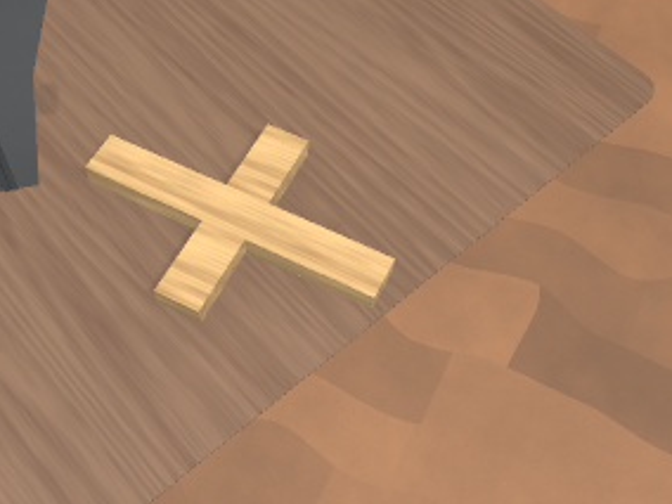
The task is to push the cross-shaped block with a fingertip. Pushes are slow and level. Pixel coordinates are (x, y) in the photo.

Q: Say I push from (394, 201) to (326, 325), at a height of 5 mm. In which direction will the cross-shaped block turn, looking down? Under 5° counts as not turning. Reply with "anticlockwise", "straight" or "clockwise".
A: clockwise
